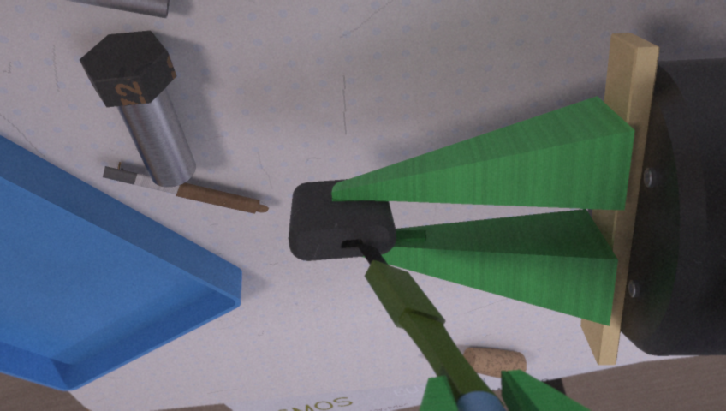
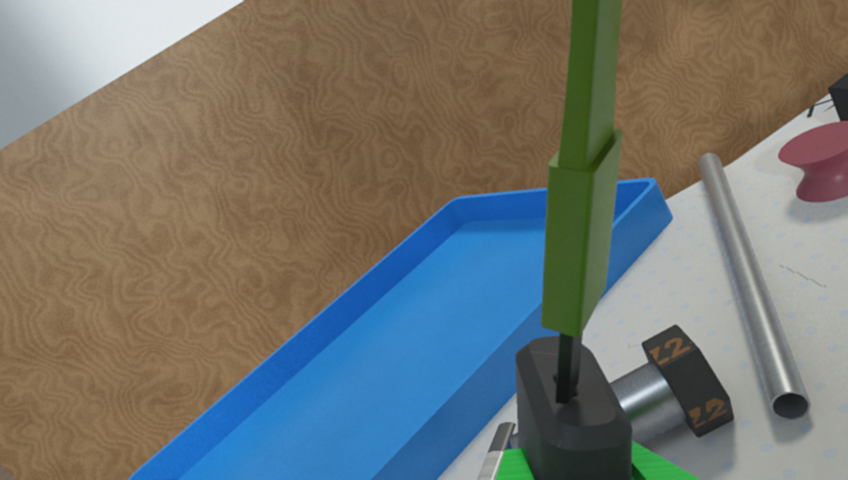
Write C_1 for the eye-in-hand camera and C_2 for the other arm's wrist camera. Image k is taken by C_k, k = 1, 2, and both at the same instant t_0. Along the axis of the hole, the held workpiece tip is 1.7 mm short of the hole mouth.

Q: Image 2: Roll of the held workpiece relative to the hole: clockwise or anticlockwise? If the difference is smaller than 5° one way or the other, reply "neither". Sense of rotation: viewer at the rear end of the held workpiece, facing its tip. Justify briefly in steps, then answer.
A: Across its tip, its midline runs from (561, 389) to (573, 393)
Matched to the hole, that would run from (561, 392) to (573, 391)
So it's rolled about 32° clockwise
=> clockwise
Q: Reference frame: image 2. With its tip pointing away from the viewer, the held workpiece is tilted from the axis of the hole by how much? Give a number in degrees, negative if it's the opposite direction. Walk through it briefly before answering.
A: If it were straight, the held workpiece would be seen about 58° from end-on
It's seen about 45° from end-on
Its rear end leans 58 - 45 = 13° toward the viewer, so its tip points away from the viewer
=> +13
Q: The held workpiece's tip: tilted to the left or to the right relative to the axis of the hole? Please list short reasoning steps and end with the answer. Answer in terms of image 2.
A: Tip at (567, 391)
50 mm back along its center line: (594, 52)
If it were straight, that would be at (565, 30)
The difference has a component of 26.8 px to the right
At about 9.11 px/mm, that's 26.8 / 9.11 = 2.9 mm
Its rear end leans asin(2.9 / 50) = 3° that way, so its tip points to the left
=> left
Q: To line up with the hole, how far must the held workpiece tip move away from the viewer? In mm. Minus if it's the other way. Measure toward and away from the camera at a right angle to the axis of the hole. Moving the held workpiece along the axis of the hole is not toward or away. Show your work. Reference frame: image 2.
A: Image 2: tip at (567, 391), hole at (565, 385)
Image 1: tip at (368, 248), hole at (352, 244)
Let g be the gap along the axis, d the offset away from image 2's camera, and s the offset to the right in image 2
s ≈ 0.2 mm
In image 2 it looks -0.8 mm out along the axis: 0.85 g + 0.52 d = -0.8
In image 1 it looks 4.3 mm across the axis (right is positive): -0.97 d + 0.24 s = 4.3
Solving: g = 1.7 mm, d = -4.4 mm
=> +4.4
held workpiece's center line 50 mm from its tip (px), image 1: (440, 351)
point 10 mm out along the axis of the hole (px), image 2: (565, 325)
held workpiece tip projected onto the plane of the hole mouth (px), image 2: (567, 401)
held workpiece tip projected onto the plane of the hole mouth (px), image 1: (367, 245)
